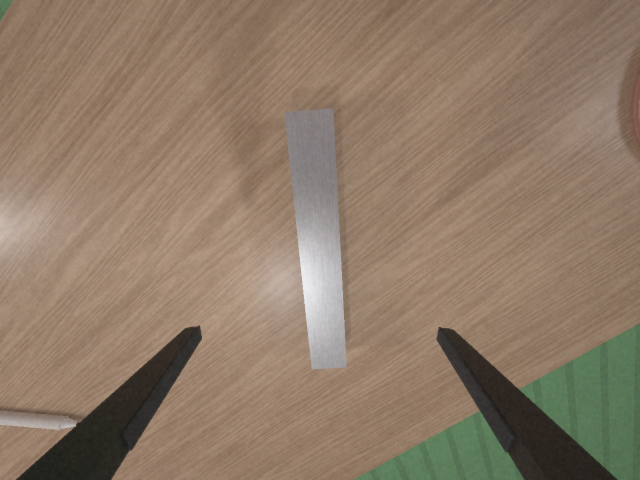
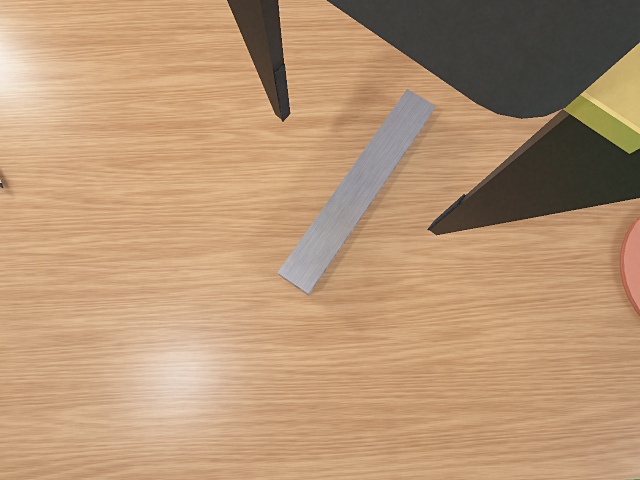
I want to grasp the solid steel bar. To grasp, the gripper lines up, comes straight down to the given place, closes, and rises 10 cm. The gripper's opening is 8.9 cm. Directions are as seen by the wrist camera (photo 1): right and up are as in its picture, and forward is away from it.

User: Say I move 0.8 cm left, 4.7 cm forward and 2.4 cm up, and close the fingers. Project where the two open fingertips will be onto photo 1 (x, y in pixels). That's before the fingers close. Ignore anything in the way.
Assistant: [225, 260] and [385, 260]

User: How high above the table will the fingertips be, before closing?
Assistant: 0.9 cm

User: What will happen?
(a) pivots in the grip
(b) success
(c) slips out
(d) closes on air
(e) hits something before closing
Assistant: b

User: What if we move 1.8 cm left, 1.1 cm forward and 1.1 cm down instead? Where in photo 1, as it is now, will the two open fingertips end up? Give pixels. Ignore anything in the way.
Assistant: [169, 349] and [382, 350]

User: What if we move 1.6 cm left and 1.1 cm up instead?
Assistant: [159, 302] and [395, 303]

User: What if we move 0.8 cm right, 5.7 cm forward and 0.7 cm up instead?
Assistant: [258, 286] and [408, 286]

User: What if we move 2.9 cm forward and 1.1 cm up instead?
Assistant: [228, 289] and [410, 290]

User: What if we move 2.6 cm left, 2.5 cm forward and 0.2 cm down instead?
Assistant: [169, 318] and [358, 319]

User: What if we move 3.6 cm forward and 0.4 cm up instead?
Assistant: [233, 298] and [405, 299]

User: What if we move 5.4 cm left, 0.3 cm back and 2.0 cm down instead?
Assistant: [50, 389] and [293, 390]
